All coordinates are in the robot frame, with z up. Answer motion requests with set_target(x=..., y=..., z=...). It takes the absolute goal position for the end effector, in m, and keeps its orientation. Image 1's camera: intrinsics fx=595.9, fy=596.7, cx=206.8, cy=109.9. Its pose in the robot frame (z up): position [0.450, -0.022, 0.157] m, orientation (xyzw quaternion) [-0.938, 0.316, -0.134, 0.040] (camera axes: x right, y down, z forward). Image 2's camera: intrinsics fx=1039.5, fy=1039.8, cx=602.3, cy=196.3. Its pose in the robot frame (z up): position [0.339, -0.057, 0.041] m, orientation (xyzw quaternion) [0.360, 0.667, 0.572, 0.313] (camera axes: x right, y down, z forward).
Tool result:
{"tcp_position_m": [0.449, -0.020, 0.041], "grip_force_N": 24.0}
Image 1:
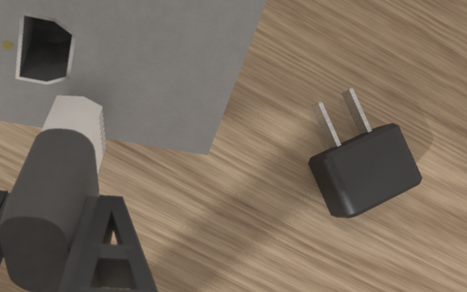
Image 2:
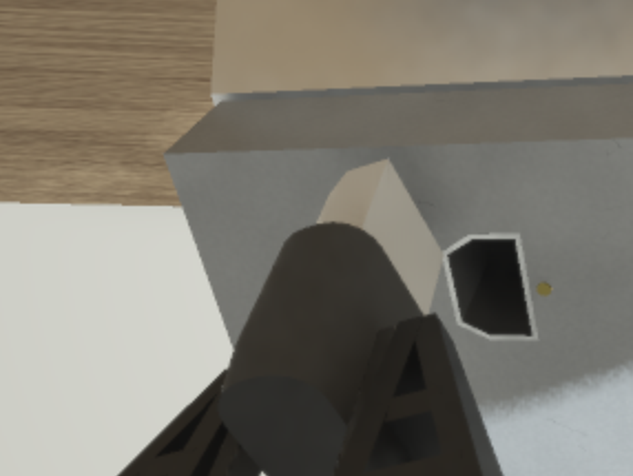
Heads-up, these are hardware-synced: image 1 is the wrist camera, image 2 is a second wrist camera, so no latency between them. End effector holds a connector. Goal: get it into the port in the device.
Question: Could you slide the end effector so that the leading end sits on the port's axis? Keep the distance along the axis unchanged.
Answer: set_target(x=0.449, y=-0.006, z=0.052)

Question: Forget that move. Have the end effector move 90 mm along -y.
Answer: set_target(x=0.449, y=-0.110, z=0.041)
